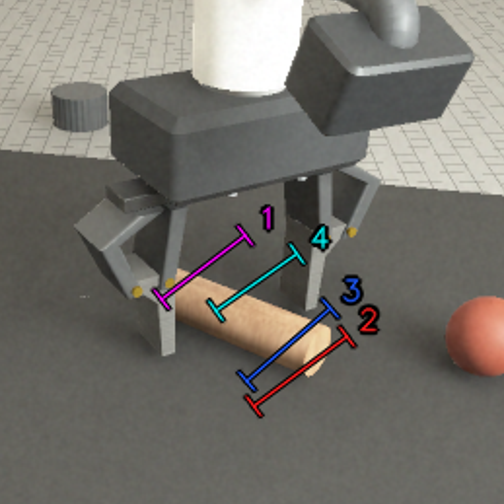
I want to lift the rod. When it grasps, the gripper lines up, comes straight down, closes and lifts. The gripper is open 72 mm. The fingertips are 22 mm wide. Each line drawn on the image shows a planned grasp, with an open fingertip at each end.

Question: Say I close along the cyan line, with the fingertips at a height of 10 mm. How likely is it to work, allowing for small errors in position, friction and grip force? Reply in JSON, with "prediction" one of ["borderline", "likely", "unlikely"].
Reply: {"prediction": "unlikely"}
